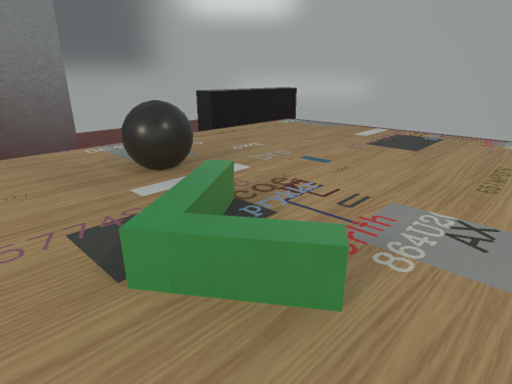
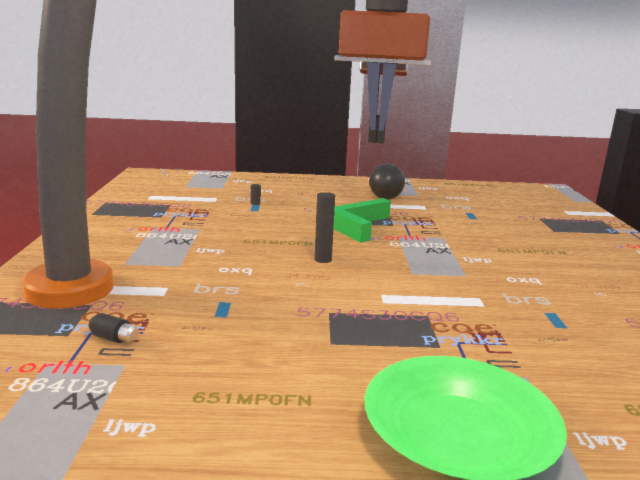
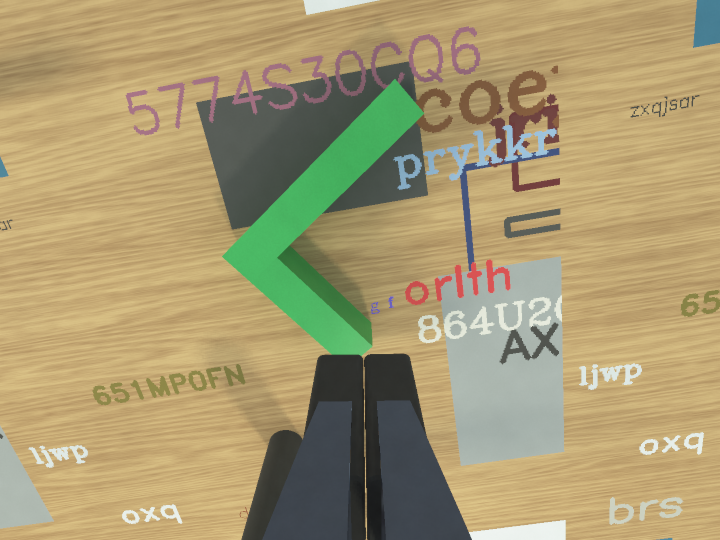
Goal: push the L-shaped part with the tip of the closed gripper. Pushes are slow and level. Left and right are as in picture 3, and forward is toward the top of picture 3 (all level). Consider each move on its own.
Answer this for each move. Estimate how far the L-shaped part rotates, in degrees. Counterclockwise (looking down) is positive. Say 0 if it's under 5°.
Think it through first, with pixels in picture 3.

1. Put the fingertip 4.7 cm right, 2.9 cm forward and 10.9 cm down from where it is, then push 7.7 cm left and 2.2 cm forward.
Center of mass: (318, 232)
Path: (463, 189) to (295, 141)
Looking along the push, its line passes 4.0 cm right of the center of mass.
Pushing on the right turns it counterclockwise.
Answer: 36

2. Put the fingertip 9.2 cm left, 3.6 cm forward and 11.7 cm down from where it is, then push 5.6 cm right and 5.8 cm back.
Center of mass: (318, 232)
Path: (168, 172) to (292, 286)
Looking along the push, its line passes 3.1 cm right of the center of mass.
Pushing on the right turns it counterclockwise.
Answer: 35

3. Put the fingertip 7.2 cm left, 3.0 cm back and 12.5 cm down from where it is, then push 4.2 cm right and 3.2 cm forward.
Center of mass: (318, 232)
Path: (229, 295) to (304, 239)
The line of the push goes through the center of mass.
That leaves almost no lever to turn it.
Answer: 0
